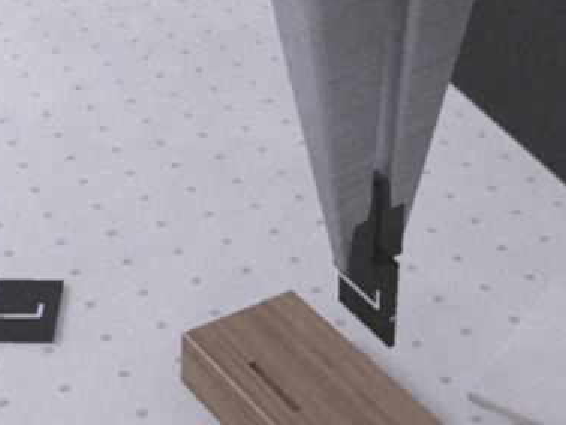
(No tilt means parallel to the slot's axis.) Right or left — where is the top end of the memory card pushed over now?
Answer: It is pushed over to the left.
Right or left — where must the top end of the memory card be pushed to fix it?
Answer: It must be pushed to the right.
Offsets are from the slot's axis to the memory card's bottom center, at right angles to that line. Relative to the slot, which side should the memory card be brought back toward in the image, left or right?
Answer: Left
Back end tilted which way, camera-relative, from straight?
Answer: Toward the camera.
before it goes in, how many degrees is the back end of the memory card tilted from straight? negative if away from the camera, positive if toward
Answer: +7°
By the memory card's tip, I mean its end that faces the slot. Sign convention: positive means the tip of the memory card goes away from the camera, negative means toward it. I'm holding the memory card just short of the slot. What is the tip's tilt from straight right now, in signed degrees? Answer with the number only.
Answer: 7
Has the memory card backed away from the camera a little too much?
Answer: Yes
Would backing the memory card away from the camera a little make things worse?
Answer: Yes
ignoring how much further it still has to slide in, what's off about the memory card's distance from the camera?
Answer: it's too far
